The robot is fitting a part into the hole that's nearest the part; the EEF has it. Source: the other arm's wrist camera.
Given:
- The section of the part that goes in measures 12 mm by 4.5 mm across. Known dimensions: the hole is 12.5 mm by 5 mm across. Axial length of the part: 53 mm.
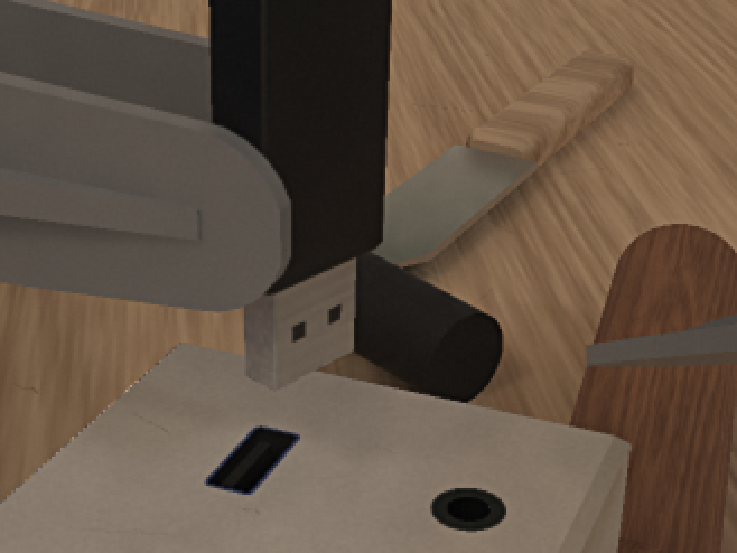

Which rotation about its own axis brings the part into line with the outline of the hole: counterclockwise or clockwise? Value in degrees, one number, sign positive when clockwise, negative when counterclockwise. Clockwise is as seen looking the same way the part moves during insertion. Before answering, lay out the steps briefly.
Across its tip, its midline runs from [284, 356] to [316, 371]
Matched to the hole, that would run from [280, 359] to [320, 368]
So it's rolled about 19° clockwise
So: -19

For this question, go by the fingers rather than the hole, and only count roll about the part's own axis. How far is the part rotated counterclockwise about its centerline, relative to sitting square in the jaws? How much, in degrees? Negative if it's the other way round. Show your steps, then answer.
Across its tip, its midline runs from [284, 356] to [316, 371]
Square in the fingers, that would run from [280, 359] to [320, 368]
So it's rolled about 19° clockwise
So: -19

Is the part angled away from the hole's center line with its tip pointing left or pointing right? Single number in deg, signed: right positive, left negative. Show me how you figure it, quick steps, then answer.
Tip at [300, 364]
30 mm back along its center line: [303, 87]
If it were straight, that would be at [299, 86]
The difference has a component of 3.5 px right
At about 10.7 px/mm, that's 3.5 / 10.7 = 0.3 mm
Its tail end leans asin(0.3 / 30) = 1° that way, so its tip points left
So: -1

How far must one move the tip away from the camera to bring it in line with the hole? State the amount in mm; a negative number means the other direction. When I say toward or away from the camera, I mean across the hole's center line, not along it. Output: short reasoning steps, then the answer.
Tip at [300, 364], hole at [253, 459]
Gap along the axis ≈ 13.1 mm
Pushed straight in, it lands at [300, 469]
Its miss has a component of 10.9 px closer to the camera
Scale that way ≈ 4.98 px/mm
Offset = 10.9 / 4.98 = 2.2 mm
So: 2.2
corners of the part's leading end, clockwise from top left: [243, 377], [323, 337], [354, 351], [275, 392]
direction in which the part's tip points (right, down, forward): [-0.08, 0.87, 0.49]
